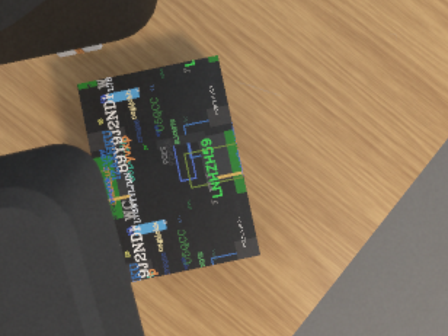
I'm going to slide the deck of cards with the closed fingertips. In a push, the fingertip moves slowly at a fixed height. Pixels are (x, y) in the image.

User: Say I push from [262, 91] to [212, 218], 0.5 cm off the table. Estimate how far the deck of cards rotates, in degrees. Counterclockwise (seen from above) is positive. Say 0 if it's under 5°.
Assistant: -21
